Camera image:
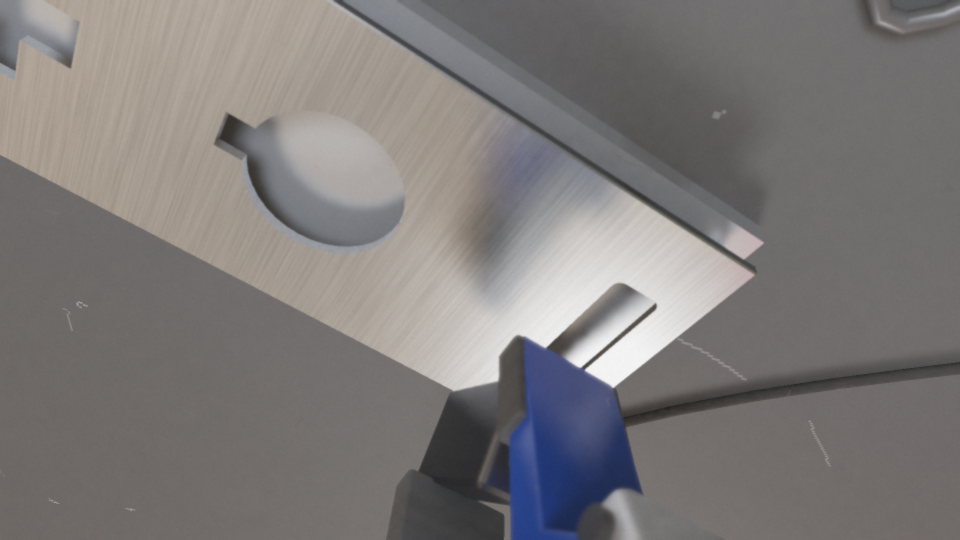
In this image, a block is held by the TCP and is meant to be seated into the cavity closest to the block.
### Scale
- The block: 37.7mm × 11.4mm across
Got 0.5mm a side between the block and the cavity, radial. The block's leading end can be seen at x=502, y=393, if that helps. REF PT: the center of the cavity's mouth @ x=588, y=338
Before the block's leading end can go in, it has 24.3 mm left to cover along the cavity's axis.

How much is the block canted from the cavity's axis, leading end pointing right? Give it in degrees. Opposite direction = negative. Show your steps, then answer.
Leading end at x=502, y=393
20 mm back along its center line: x=468, y=483
If it were straight, that would be at x=488, y=472
The difference has a component of 21.3 px left
At about 5.04 px/mm, that's 21.3 / 5.04 = 4.2 mm
Its back end leans asin(4.2 / 20) = 12° that way, so its leading end points right
Answer: +12

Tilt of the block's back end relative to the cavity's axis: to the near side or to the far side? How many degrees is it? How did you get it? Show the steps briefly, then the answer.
If it were straight, the block would be seen about 50° from end-on
It's seen about 76° from end-on
Its back end leans 76 - 50 = 26° to the far side, so its leading end points to the near side
Answer: far side, 26°

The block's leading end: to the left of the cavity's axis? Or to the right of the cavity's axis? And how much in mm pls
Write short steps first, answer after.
Leading end at x=502, y=393, cavity at x=588, y=338
Gap along the axis ≈ 24.3 mm
Pushed straight in, it lands at x=515, y=315
Its miss has a component of 74.5 px left
Scale that way ≈ 4.16 px/mm
Offset = 74.5 / 4.16 = 17.9 mm
Answer: left, 17.9 mm

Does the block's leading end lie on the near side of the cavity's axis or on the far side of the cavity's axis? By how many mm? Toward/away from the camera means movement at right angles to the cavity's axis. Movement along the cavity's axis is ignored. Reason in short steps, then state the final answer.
Leading end at x=502, y=393, cavity at x=588, y=338
Gap along the axis ≈ 24.3 mm
Pushed straight in, it lands at x=515, y=315
Its miss has a component of 14.3 px to the near side
Scale that way ≈ 2.96 px/mm
Offset = 14.3 / 2.96 = 4.8 mm
Answer: near side, 4.8 mm
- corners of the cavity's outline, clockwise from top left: x=523, y=368, x=618, y=279, x=661, y=305, x=562, y=389
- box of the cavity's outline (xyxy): [523, 279, 661, 389]
